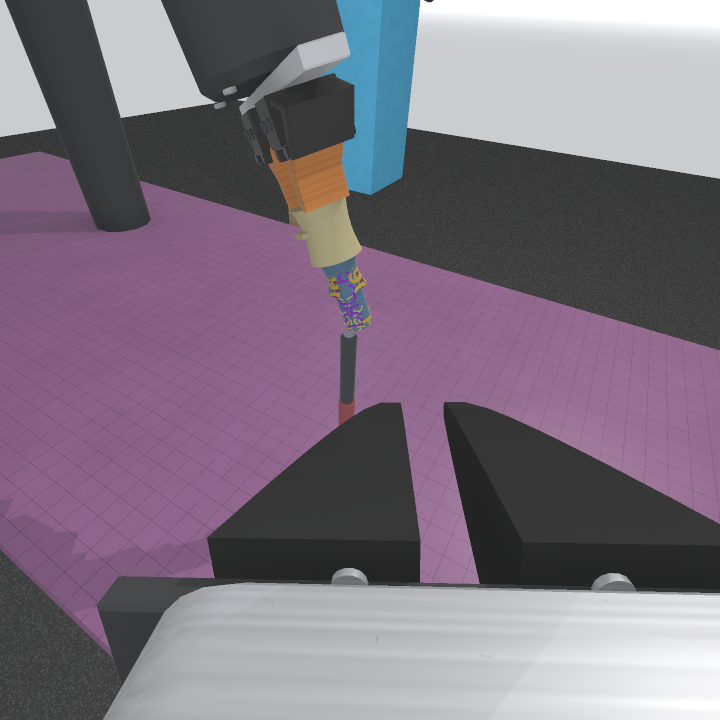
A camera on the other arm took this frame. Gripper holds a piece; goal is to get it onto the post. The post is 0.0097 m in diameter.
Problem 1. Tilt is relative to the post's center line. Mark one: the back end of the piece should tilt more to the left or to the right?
right

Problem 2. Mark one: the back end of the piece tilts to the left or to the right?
left

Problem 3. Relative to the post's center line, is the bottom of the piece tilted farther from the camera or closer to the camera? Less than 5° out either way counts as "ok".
closer

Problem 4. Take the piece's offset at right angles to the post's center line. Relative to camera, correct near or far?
Far

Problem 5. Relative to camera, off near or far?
Near
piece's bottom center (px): (359, 324)
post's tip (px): (348, 334)
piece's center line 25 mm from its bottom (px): (345, 282)
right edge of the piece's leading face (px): (372, 320)
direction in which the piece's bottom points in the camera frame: [0.29, 0.81, 0.50]
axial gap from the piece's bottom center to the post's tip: 9 mm
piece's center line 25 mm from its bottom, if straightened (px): (361, 283)
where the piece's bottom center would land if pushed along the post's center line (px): (358, 337)
